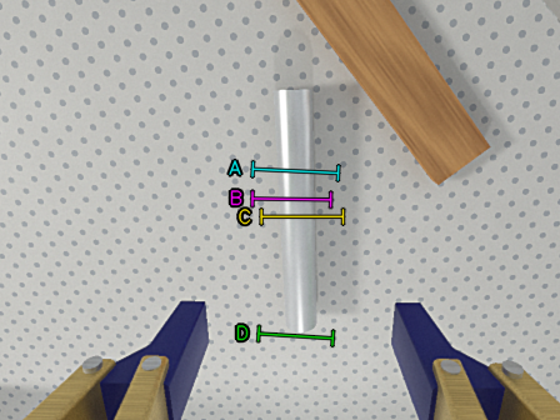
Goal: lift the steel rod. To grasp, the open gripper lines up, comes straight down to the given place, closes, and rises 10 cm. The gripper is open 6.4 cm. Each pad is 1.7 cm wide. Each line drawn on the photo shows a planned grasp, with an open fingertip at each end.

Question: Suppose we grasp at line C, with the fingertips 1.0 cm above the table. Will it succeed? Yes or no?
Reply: Yes
